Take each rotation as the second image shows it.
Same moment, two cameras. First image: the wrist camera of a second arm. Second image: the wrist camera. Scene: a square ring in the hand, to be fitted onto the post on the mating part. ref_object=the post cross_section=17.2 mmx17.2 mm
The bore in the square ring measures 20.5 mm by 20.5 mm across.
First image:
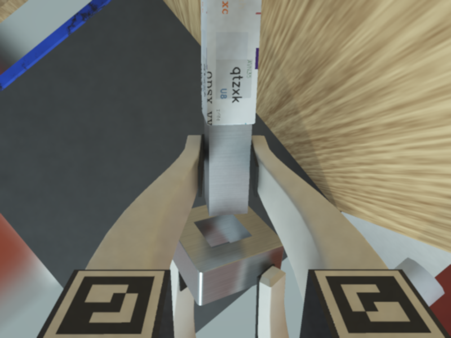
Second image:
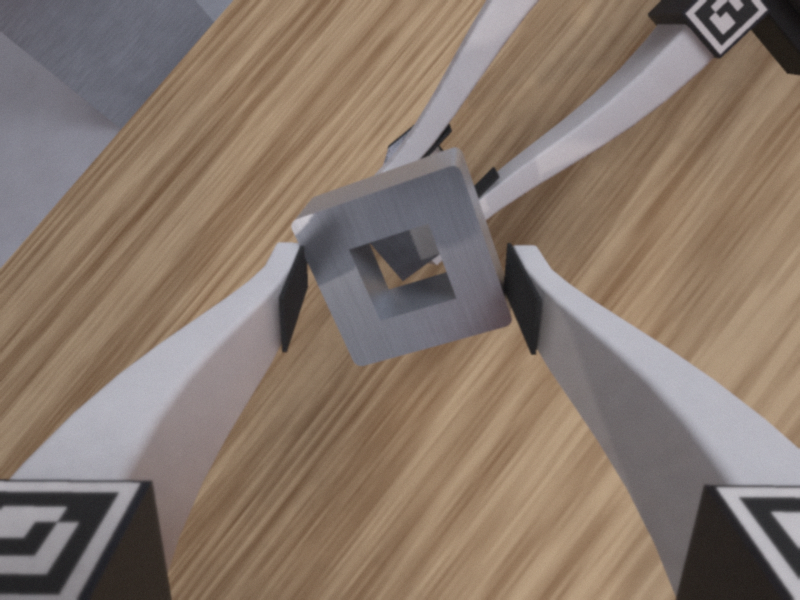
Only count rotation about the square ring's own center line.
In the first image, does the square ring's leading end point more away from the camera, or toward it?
toward
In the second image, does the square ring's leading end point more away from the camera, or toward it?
away
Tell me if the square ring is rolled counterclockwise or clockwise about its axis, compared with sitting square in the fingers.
counterclockwise
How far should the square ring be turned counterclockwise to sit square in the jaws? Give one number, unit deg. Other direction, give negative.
-22
